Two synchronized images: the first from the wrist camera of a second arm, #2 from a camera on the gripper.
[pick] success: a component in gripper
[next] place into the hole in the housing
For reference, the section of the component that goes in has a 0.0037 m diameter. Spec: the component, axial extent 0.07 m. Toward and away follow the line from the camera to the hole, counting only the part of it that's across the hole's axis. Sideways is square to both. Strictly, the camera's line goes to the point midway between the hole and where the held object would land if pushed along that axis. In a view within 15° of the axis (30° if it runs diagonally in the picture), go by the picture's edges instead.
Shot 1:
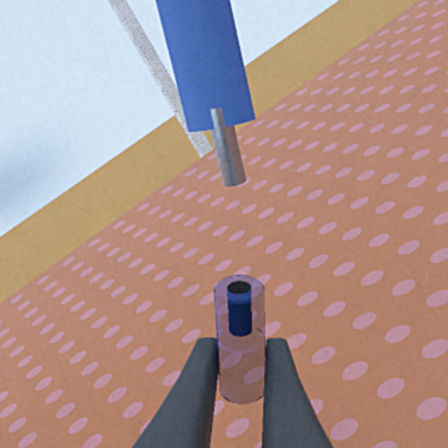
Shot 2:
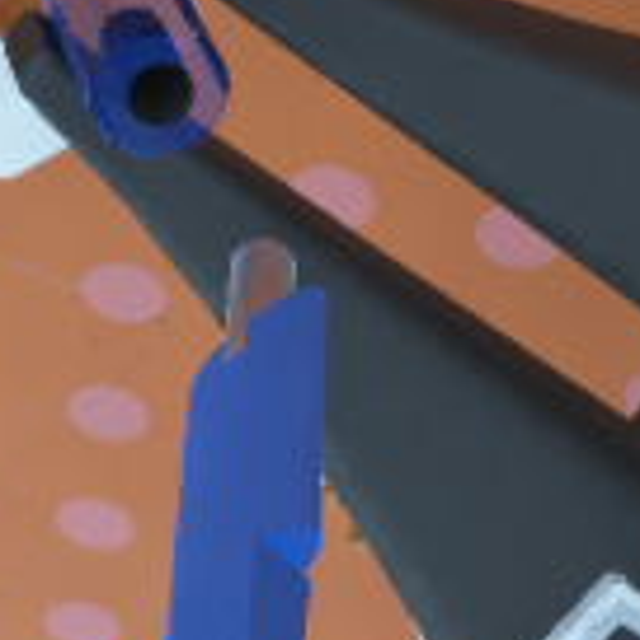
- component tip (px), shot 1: [235, 182]
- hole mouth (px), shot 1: [239, 287]
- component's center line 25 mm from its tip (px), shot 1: [196, 16]
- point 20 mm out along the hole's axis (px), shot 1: [235, 182]
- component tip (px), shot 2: [263, 265]
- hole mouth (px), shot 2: [161, 95]
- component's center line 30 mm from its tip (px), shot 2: [243, 568]
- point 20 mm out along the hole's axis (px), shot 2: [230, 241]
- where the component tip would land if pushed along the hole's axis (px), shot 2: [188, 111]
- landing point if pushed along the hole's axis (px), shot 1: [239, 294]
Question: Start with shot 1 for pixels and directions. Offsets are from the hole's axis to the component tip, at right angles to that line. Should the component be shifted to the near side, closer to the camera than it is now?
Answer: No
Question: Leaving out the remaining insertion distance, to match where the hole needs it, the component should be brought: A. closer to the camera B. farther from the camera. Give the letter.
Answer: B
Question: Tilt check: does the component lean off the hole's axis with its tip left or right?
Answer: right
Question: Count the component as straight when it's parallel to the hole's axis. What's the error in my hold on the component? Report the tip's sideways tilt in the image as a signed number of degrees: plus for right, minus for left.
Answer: 11°
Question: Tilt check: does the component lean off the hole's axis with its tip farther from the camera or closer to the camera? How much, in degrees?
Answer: closer, 10°
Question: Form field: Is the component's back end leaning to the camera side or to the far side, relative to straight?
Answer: The back end leans 10° to the far side.
